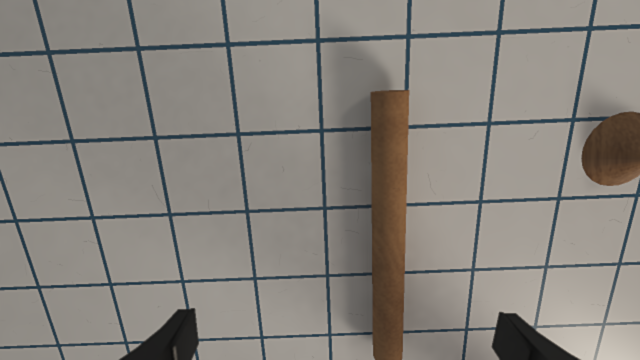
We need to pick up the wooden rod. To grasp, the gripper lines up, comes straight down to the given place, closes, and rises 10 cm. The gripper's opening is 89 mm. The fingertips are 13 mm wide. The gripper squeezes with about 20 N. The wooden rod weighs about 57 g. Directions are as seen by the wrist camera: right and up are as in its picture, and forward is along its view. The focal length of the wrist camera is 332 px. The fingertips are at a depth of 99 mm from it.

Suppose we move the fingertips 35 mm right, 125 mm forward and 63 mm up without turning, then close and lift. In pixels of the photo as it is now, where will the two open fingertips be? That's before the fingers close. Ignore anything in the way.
[318, 150] and [449, 152]

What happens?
It's held firmly, and lifts cleanly.

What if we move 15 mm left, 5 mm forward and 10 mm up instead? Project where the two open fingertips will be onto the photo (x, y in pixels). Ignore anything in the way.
[155, 285] and [438, 289]

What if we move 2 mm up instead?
[197, 317] and [494, 321]
